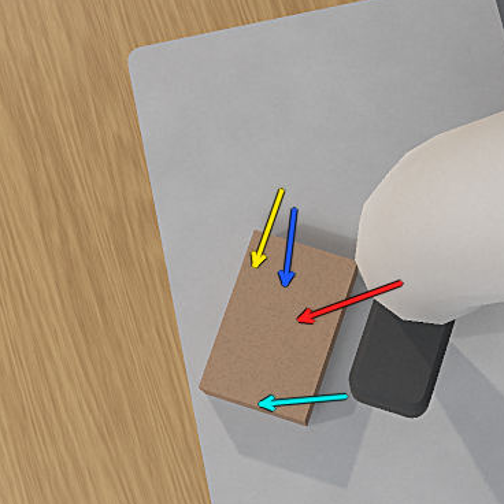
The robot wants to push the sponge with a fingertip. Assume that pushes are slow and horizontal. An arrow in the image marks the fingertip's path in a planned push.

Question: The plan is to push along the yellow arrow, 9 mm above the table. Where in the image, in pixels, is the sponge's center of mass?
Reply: (280, 328)

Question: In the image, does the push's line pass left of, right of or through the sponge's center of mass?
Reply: Left of it

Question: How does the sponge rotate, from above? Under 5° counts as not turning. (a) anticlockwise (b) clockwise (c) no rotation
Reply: a
